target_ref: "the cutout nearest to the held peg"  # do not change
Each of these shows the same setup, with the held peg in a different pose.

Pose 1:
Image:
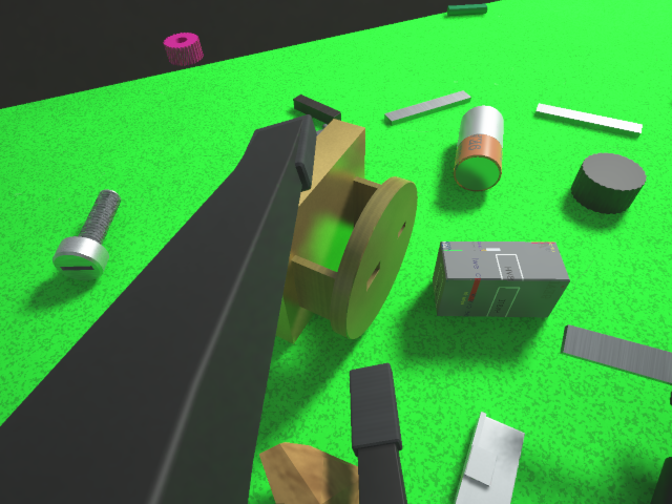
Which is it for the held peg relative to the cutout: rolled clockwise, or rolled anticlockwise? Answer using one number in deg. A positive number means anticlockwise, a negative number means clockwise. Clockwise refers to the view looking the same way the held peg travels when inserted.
22
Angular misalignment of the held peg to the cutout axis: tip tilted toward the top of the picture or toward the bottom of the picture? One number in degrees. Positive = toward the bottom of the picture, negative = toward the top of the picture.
7
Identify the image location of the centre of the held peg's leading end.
(564, 339)
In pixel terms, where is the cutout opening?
(373, 275)

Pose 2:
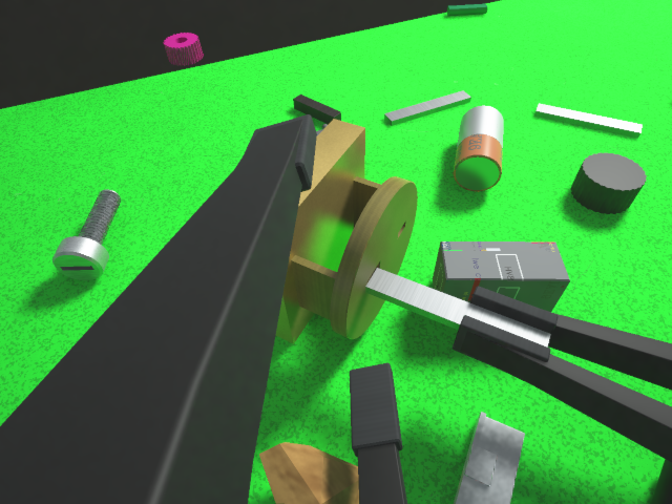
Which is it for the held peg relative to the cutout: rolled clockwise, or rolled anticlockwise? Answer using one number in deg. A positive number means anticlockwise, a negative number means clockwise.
0
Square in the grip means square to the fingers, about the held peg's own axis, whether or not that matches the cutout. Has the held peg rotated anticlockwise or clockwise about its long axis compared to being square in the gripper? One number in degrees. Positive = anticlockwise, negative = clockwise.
10
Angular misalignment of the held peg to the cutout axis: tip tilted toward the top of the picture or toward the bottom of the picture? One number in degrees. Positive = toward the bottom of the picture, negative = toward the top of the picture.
1
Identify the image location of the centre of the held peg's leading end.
(371, 279)
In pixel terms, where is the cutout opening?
(373, 275)

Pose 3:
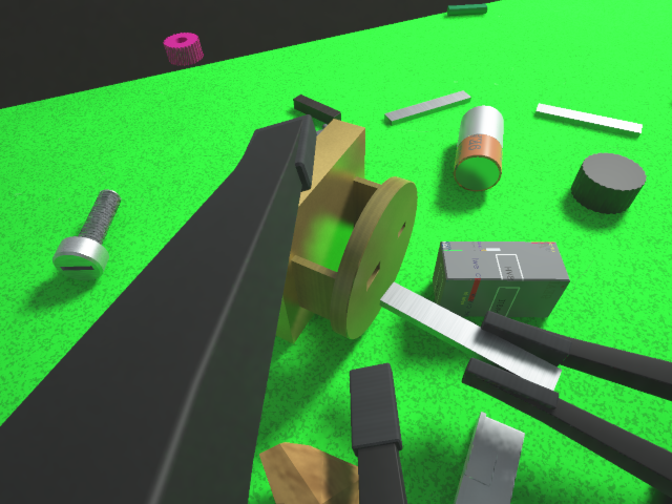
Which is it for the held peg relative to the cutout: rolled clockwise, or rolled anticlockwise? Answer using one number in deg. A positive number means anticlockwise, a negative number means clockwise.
0
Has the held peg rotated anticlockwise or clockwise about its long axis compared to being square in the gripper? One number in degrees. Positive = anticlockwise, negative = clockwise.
-9
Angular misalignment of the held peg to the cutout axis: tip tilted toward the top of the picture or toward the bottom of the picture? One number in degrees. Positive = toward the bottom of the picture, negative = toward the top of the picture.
-6
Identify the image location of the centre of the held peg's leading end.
(386, 293)
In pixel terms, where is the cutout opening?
(373, 275)

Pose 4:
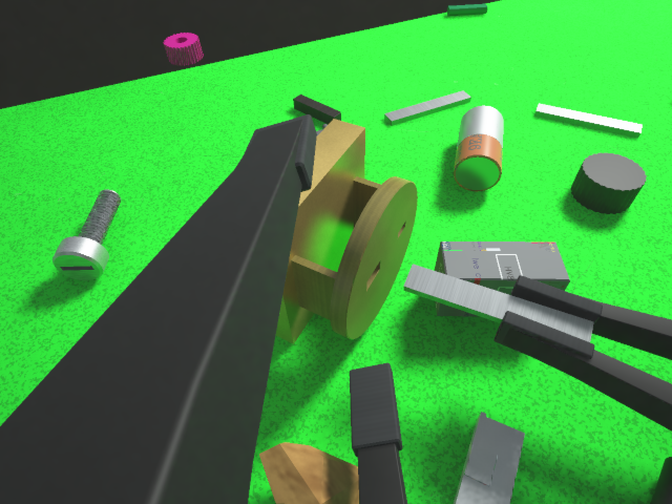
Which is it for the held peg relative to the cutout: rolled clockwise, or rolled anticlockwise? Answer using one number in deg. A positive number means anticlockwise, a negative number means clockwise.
11
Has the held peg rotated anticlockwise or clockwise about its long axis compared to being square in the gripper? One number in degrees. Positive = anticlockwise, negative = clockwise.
11
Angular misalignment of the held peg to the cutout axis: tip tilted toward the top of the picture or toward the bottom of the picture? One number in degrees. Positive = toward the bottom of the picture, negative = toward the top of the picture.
3
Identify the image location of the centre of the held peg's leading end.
(408, 277)
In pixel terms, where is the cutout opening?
(373, 275)

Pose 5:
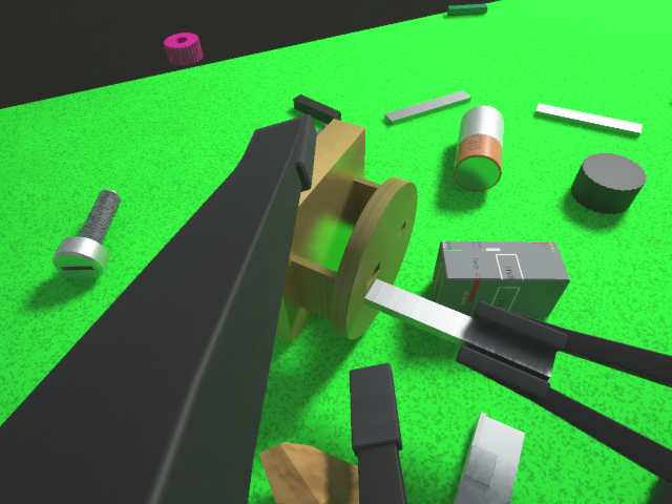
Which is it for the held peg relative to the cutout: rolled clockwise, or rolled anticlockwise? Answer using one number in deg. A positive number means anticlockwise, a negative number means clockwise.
-3
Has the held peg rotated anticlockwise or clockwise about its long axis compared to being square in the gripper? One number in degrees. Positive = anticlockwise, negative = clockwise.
-30
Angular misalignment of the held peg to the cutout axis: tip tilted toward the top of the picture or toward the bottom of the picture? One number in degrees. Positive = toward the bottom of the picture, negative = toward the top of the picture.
0
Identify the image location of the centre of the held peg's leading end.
(370, 291)
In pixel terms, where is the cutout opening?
(373, 275)

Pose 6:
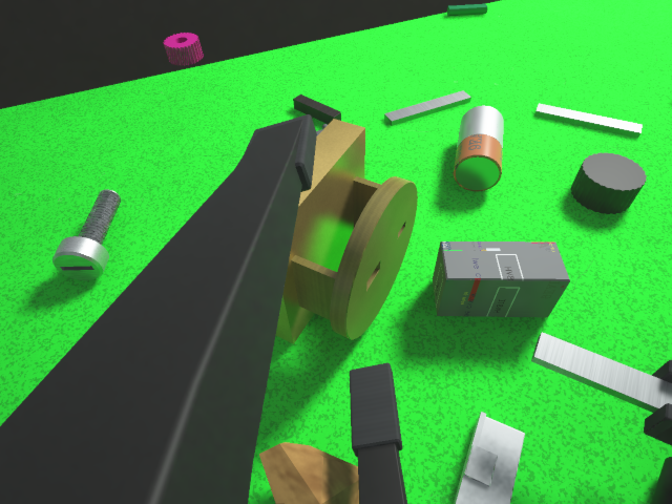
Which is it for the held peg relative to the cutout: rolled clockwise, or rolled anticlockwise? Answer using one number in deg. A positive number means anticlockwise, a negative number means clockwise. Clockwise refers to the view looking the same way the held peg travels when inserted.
4
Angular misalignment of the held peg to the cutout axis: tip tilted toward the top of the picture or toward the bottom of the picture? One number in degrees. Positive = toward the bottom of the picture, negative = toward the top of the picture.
0
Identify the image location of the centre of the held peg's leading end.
(536, 346)
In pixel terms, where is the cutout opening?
(373, 275)
